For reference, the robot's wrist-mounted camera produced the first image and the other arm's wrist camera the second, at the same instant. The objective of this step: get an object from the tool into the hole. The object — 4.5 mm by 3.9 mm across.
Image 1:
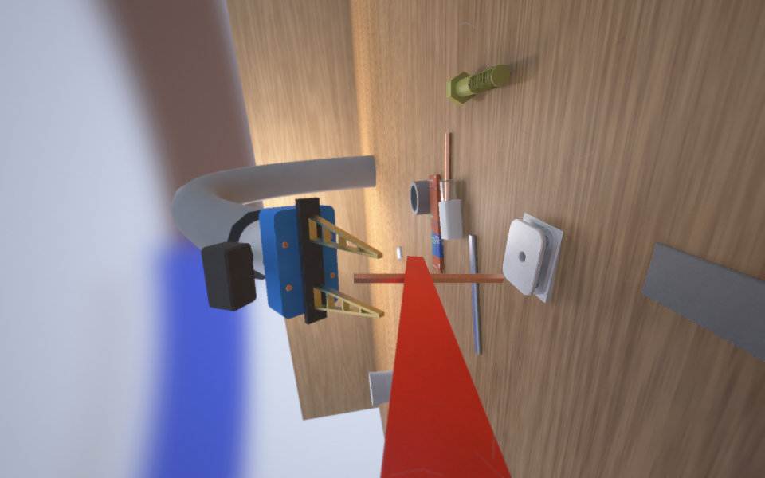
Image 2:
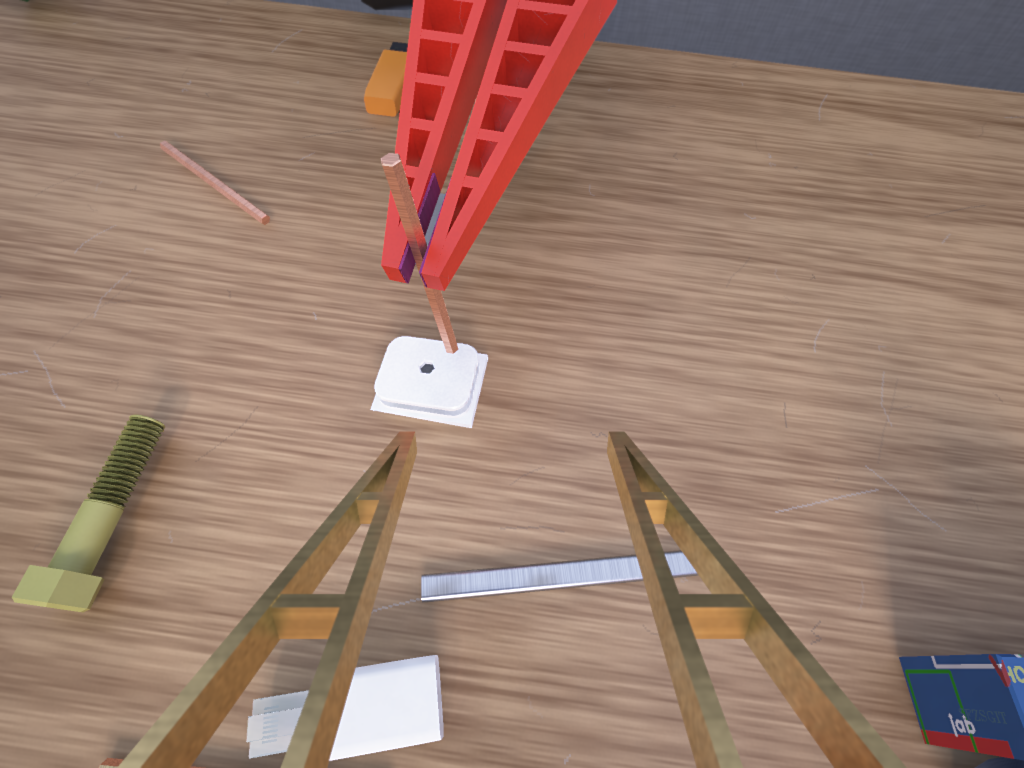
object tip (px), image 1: (501, 278)
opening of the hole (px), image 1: (521, 256)
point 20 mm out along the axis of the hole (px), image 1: (481, 258)
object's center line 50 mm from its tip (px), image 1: (395, 278)
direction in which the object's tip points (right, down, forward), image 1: [0.98, 0.02, 0.18]
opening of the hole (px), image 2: (426, 366)
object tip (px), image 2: (452, 348)
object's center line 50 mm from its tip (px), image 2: (413, 228)
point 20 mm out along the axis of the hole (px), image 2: (415, 331)
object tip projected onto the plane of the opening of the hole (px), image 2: (455, 364)
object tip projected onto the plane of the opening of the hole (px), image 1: (520, 277)

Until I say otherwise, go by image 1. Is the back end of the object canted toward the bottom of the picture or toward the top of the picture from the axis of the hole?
up

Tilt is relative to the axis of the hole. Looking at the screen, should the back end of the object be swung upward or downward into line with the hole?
downward

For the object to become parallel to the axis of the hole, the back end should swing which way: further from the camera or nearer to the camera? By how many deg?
further, 1°

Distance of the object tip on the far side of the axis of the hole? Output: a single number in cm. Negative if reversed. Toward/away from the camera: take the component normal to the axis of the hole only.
0.23

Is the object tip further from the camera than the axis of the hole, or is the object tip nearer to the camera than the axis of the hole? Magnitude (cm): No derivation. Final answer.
further, 0.23 cm

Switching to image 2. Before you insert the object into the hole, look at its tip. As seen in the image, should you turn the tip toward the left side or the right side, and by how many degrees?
The left side, 3 degrees

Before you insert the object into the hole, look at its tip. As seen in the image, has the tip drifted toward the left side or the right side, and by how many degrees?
The right side, 3 degrees
